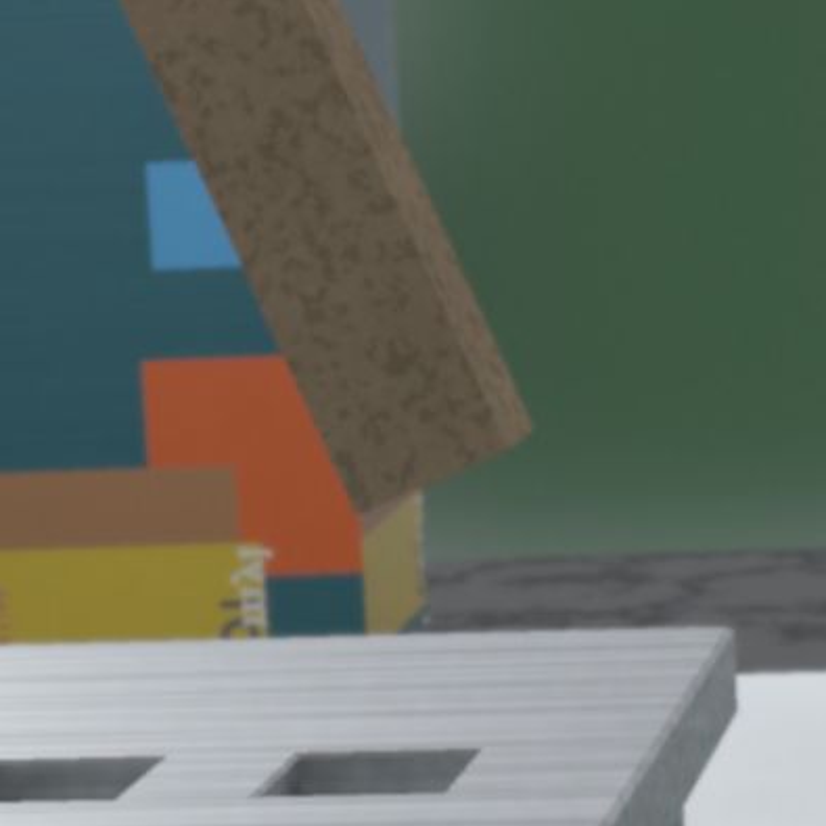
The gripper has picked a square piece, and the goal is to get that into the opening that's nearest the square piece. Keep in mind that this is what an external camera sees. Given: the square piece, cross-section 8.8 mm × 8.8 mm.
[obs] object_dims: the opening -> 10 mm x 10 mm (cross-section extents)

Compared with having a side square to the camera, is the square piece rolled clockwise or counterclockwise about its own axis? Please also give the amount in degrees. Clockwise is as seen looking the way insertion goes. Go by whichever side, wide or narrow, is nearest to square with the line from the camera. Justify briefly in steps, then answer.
Across its leading end, its midline runs from [372, 504] to [521, 438]
Square to the camera, that would run from [371, 506] to [522, 437]
So it's rolled about 12° clockwise
So: Clockwise, 12°
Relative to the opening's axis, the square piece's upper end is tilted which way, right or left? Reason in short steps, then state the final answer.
Leading end at [446, 471]
20 mm back along its center line: [290, 128]
If it were straight, that would be at [425, 96]
The difference has a component of 136.8 px left
At about 19.04 px/mm, that's 136.8 / 19.04 = 7.2 mm
Its upper end leans asin(7.2 / 20) = 21° that way, so its leading end points right
So: Left
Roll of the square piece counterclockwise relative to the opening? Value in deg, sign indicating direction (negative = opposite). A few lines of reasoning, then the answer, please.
Across its leading end, its midline runs from [372, 504] to [521, 438]
Matched to the opening, that would run from [373, 504] to [520, 439]
So it's rolled about 1° counterclockwise
So: 1
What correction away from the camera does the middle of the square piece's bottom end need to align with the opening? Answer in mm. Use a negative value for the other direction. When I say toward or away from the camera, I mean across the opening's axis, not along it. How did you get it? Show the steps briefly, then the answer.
Leading end at [446, 471], opening at [368, 772]
Gap along the axis ≈ 16.1 mm
Pushed straight in, it lands at [463, 769]
Its miss has a component of 3.5 px toward the camera
Scale that way ≈ 4.06 px/mm
Offset = 3.5 / 4.06 = 0.9 mm
So: 0.9
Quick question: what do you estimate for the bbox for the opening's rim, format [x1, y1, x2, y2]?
[254, 749, 477, 796]
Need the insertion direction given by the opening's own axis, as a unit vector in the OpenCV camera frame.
[0.05, 0.99, 0.11]
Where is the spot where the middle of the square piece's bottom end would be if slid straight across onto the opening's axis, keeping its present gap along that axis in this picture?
[350, 475]
